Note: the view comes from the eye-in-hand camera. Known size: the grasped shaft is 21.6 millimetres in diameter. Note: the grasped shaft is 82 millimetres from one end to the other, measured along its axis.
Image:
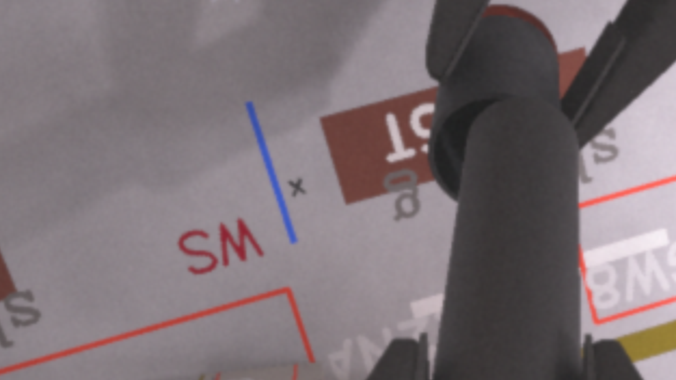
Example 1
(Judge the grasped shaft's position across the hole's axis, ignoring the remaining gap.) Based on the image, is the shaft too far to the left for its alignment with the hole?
No
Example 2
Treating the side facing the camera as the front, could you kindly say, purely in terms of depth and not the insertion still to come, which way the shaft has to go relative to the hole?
Toward the back
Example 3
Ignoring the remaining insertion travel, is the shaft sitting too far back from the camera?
No.
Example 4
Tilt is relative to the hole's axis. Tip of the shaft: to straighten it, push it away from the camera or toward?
Away
